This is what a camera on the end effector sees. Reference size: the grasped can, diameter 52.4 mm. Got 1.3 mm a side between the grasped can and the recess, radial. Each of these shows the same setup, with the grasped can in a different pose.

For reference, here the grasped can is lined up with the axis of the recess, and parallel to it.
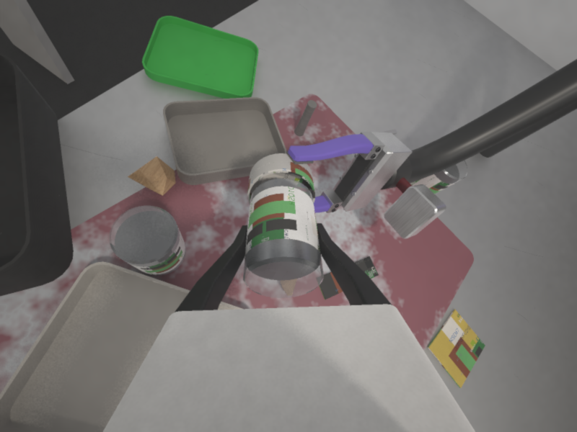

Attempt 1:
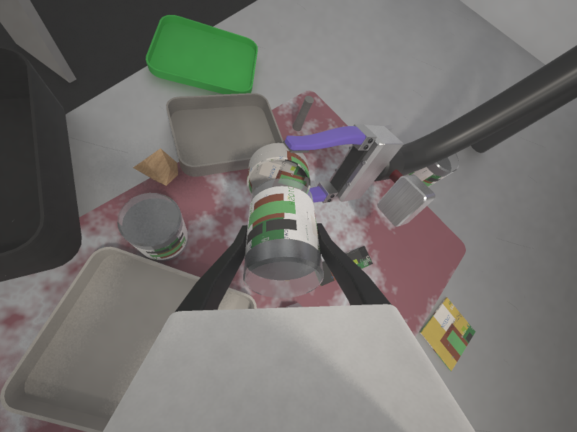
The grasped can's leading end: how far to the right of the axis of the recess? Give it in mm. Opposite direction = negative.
2.2

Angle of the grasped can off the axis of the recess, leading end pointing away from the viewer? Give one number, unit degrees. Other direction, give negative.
0

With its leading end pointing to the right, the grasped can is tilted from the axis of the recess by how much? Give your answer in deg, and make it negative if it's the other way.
0

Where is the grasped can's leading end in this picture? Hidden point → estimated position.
(281, 201)

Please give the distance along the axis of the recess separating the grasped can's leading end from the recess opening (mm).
22.4 mm

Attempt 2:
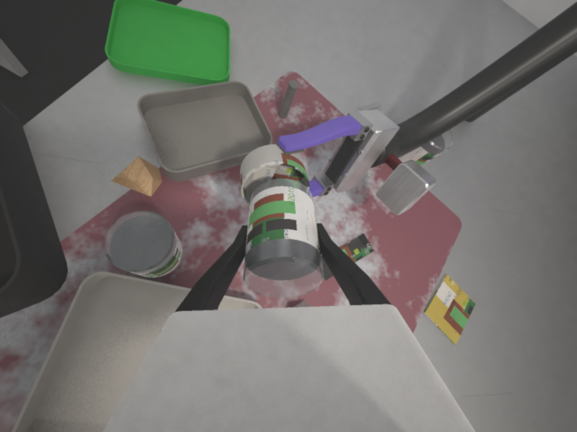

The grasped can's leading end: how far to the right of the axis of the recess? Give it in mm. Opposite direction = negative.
3.5

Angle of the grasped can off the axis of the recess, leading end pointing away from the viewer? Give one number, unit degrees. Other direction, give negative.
5

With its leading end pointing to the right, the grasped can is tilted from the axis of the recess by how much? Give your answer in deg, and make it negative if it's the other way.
6

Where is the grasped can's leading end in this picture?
(281, 201)

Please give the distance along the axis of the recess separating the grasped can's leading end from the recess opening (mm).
8.1 mm

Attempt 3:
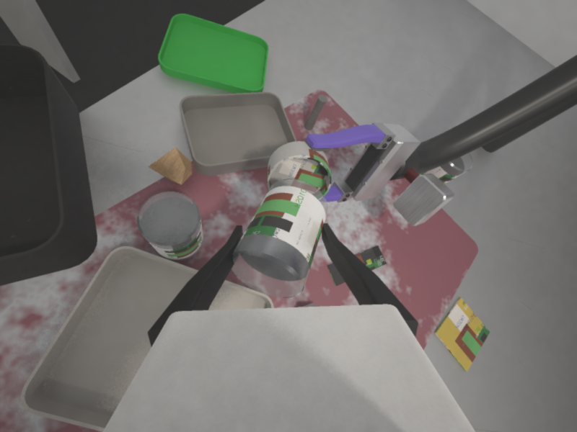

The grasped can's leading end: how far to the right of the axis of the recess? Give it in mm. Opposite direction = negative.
-2.8

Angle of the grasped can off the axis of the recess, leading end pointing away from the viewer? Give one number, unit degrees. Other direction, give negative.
2

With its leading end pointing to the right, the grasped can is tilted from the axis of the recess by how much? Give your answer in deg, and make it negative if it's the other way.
20

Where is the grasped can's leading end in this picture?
(297, 202)

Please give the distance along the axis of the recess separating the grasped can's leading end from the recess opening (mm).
22.9 mm
